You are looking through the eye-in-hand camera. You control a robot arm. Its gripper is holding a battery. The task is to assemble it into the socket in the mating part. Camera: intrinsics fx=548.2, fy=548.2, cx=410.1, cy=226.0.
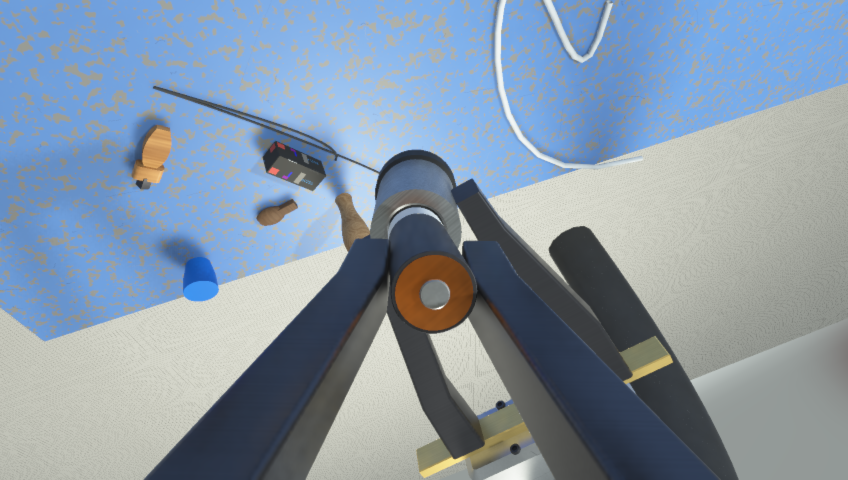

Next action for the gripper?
Tilt the battery's rear end 3.4° left and 10.7° away from the camera, pivoting on its tip. Move the battery 3.4 mm away from the camera. Then push it straight in.
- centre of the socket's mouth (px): (415, 233)
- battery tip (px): (415, 234)
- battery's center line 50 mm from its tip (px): (428, 274)
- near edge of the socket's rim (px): (415, 205)
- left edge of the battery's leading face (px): (387, 235)
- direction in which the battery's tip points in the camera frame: [-0.05, -0.17, 0.98]
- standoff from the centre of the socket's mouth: 10.1 mm
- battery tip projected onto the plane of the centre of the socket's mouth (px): (415, 224)
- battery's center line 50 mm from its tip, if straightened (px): (415, 311)
